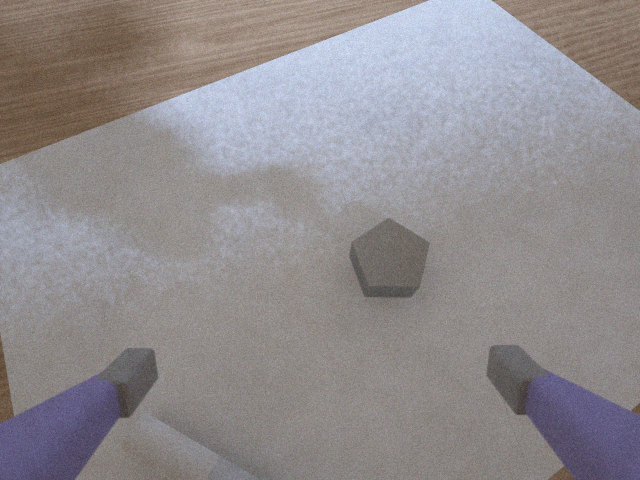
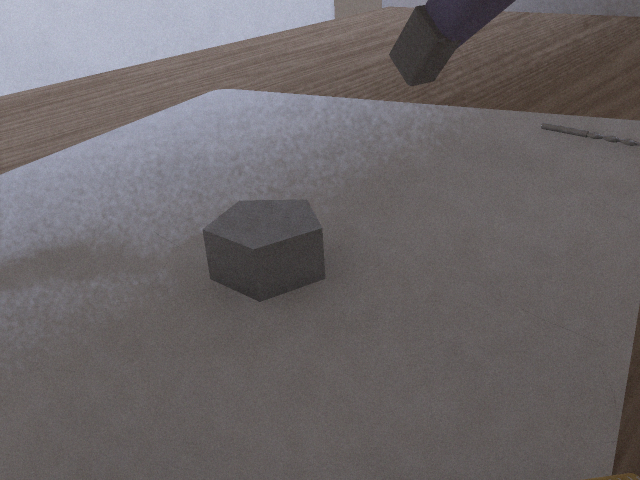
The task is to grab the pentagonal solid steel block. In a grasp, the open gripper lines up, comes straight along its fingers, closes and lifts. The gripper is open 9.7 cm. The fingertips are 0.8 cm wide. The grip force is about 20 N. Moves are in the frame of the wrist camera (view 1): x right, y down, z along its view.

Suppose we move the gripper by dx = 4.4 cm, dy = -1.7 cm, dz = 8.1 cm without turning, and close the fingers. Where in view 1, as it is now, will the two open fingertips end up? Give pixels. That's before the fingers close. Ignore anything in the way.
(311, 276) and (494, 274)

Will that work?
Yes.

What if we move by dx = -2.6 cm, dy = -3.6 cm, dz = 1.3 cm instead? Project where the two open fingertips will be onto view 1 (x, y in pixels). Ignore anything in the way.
(98, 240) and (391, 237)

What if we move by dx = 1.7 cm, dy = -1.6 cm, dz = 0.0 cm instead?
(215, 310) and (545, 307)
